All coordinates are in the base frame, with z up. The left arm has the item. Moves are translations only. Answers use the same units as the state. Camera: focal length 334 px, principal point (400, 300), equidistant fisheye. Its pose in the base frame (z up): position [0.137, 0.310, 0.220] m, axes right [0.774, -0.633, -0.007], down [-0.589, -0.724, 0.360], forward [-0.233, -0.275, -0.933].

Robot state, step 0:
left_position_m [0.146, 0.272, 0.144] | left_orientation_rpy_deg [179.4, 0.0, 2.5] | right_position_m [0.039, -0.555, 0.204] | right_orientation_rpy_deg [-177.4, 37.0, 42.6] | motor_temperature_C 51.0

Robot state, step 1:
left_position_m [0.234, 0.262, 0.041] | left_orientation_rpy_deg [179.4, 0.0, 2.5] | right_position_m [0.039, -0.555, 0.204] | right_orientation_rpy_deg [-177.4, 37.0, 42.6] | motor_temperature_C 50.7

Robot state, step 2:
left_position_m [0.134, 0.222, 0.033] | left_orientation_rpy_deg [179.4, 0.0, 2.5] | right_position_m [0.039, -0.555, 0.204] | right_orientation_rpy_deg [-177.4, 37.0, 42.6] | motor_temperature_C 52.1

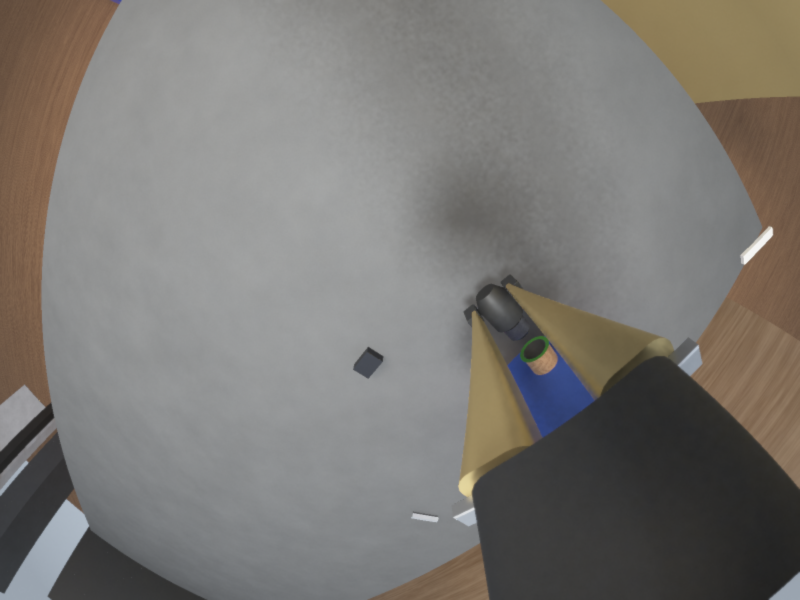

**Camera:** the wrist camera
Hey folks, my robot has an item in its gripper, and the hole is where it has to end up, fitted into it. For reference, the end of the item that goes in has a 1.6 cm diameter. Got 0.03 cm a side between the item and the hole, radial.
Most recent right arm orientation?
[-177.4, 37.0, 42.6]
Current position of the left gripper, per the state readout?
[0.134, 0.222, 0.033]
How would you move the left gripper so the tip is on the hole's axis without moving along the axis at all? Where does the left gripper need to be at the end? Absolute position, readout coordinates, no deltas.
[0.135, 0.222, 0.040]
